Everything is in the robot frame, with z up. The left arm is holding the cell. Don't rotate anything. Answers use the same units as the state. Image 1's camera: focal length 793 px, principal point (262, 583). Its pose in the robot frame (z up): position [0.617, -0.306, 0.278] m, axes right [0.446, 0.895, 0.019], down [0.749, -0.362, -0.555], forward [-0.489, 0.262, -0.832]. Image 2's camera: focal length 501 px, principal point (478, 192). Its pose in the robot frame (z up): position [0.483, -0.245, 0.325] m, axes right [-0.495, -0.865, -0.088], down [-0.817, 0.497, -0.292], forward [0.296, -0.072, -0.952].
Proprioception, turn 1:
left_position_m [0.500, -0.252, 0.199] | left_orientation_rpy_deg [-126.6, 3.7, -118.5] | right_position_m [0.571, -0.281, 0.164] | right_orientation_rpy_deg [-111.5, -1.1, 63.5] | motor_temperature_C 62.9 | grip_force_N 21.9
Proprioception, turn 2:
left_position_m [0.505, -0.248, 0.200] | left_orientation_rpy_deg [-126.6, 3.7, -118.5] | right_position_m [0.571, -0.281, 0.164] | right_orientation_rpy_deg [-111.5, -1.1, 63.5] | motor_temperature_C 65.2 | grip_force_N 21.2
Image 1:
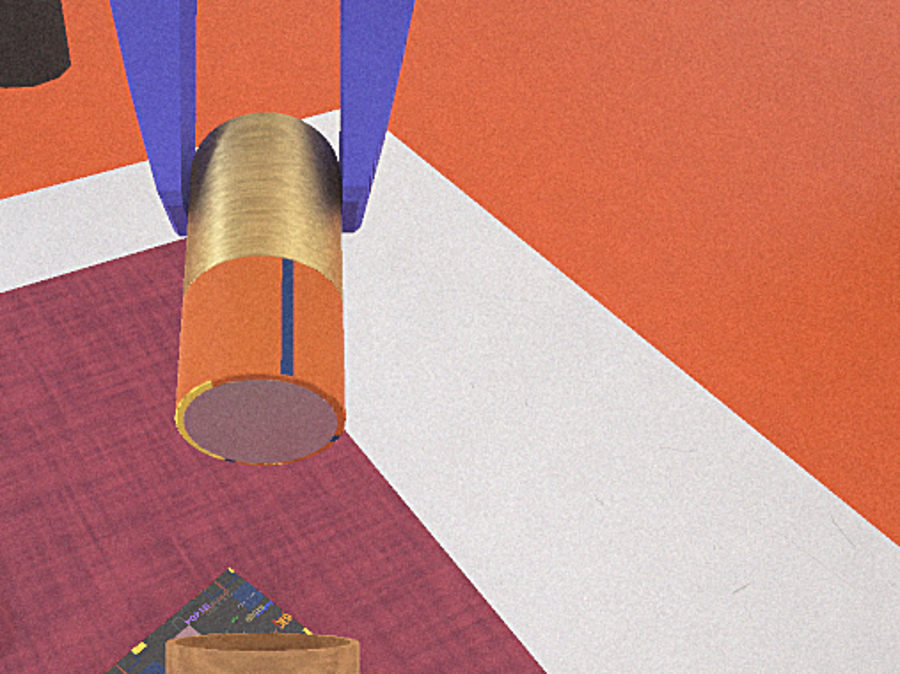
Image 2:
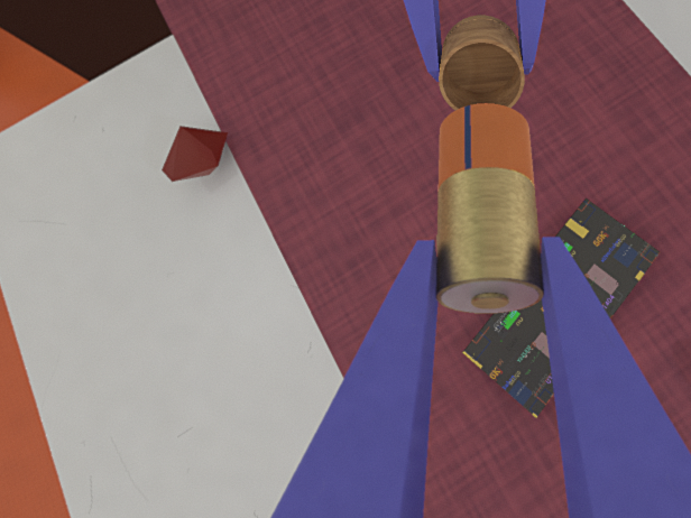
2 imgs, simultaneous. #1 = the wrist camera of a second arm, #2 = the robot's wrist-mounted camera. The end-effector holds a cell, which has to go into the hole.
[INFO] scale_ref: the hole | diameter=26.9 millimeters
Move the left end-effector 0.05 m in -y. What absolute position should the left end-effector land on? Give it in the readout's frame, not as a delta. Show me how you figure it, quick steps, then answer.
Now at [0.505, -0.248, 0.200]
Move by [0.000, -0.050, 0.000]
x: 0.505 + 0.000 = 0.505
y: -0.248 - 0.050 = -0.298
z: 0.200 + 0.000 = 0.200
Final answer: [0.505, -0.298, 0.200]
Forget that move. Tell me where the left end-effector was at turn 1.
[0.500, -0.252, 0.199]
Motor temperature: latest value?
65.2 C
